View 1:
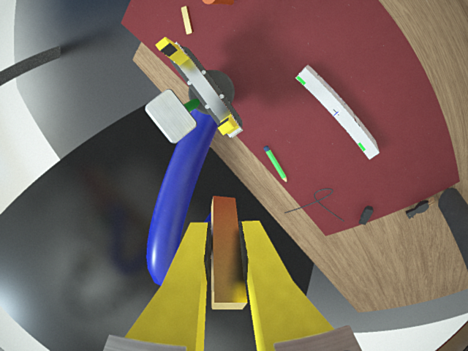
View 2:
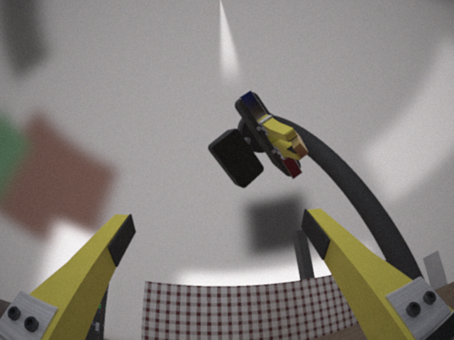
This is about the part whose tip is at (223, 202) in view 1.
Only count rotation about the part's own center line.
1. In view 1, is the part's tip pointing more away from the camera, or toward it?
away

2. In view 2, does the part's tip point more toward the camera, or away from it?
toward
